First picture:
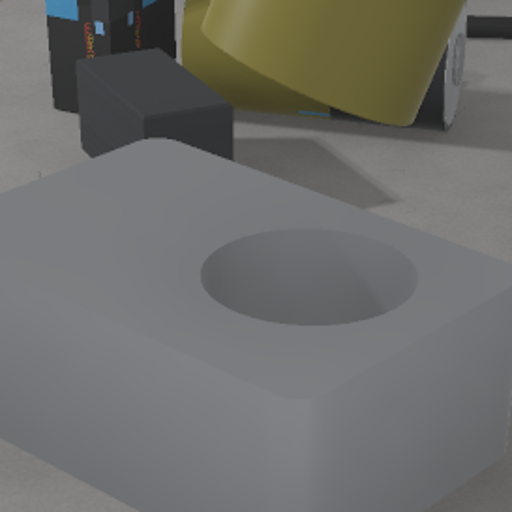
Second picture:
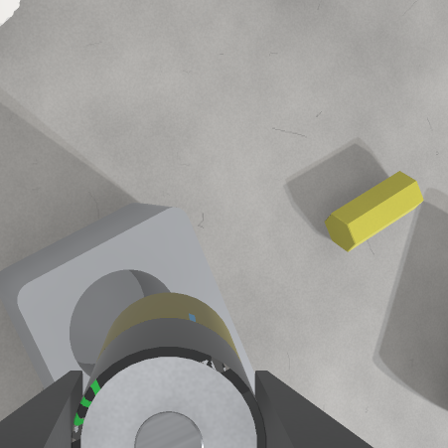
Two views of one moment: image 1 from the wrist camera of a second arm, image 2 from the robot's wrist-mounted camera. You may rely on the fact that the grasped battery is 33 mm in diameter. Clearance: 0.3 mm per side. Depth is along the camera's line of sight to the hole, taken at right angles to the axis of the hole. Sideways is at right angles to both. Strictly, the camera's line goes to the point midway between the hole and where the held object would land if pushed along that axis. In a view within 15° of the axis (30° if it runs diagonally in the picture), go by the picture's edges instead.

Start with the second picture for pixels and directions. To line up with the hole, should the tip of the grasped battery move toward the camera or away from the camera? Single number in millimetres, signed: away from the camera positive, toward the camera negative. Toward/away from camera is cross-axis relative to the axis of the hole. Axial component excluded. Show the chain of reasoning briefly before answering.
The second picture: leading end at (168, 358), hole at (126, 328)
The first picture: leading end at (307, 76), hole at (309, 274)
Let g be the gap along the axis, d the offset away from the second picture's camera, and s the offset downward in the second picture
s ≈ 1.3 mm
In the second picture it looks 13.0 mm out along the axis: 0.4 g + 0.92 d - 0.01 s = 13.0
In the first picture it looks 28.0 mm out along the axis: 0.9 g + 0.06 d + 0.43 s = 28.0
Solving: g = 30.4 mm, d = 0.9 mm
Final answer: -0.9
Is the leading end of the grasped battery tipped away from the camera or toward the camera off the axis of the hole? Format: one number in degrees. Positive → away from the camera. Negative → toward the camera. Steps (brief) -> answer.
Leading end at (168, 358)
50 mm back along its center line: (168, 423)
If it were straight, that would be at (275, 420)
The difference has a component of 80.6 px toward the camera
At about 4.62 px/mm, that's 80.6 / 4.62 = 17.4 mm
Its tail end leans asin(17.4 / 50) = 20° that way, so its leading end points away from the camera
Final answer: +20
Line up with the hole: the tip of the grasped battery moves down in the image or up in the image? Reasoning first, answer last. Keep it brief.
Leading end at (168, 358), hole at (126, 328)
Gap along the axis ≈ 30.5 mm
Pushed straight in, it lands at (126, 333)
Its miss has a component of 4.5 px down in the image
Scale that way ≈ 3.56 px/mm
Offset = 4.5 / 3.56 = 1.3 mm
Final answer: up
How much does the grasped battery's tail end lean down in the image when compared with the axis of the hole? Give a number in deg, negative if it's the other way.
+12
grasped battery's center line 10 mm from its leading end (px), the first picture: (334, 9)
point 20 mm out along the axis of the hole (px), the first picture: (311, 150)
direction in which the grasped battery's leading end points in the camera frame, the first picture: [-0.40, 0.83, 0.40]
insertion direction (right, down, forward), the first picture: [-0.03, 0.81, 0.58]
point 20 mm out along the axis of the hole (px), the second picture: (152, 343)
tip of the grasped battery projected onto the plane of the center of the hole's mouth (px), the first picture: (305, 270)
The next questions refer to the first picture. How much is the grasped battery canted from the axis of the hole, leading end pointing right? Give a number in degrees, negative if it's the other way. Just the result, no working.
-22
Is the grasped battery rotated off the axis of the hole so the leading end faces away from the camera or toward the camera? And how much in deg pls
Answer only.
toward, 9°
